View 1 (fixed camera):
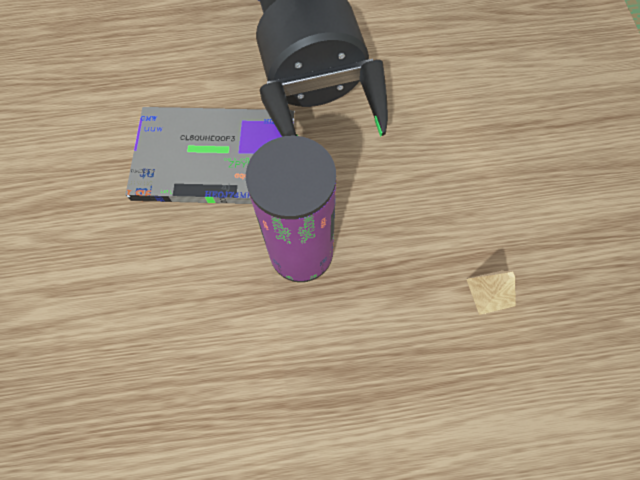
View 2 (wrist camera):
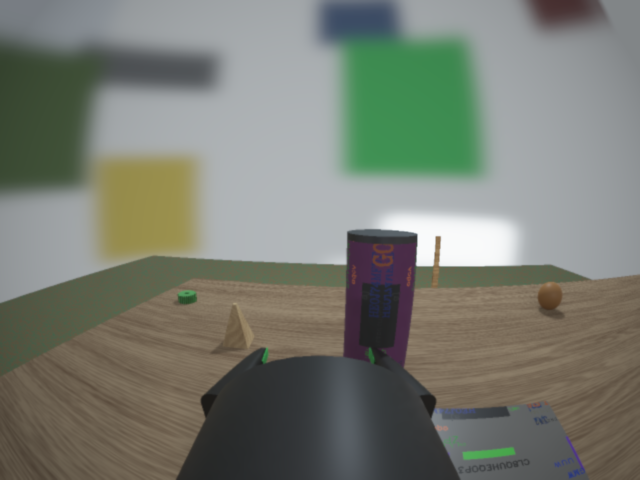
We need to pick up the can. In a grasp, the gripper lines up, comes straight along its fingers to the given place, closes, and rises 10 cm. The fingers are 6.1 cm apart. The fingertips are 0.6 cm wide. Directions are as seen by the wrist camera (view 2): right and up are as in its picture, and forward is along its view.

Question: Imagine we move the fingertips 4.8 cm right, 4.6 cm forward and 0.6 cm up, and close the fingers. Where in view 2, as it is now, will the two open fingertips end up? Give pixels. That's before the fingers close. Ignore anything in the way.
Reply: (341, 320) and (417, 316)

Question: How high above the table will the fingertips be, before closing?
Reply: 6.7 cm

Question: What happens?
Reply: It's held firmly, and lifts cleanly.

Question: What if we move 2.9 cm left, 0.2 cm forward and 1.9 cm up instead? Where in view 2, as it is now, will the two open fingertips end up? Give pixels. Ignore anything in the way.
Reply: (221, 318) and (321, 322)

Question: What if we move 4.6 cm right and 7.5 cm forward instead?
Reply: (337, 317) and (404, 315)

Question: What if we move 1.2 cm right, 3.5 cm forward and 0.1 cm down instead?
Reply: (292, 333) and (376, 332)

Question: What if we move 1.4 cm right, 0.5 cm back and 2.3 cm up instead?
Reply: (289, 318) and (395, 316)

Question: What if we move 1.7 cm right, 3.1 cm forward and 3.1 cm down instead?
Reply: (301, 372) and (382, 370)

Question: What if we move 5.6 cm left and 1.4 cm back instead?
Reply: (176, 350) and (272, 361)

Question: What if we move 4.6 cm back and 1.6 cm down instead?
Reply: (253, 416) and (382, 416)

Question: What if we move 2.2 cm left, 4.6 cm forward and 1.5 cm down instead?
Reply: (252, 343) and (329, 345)
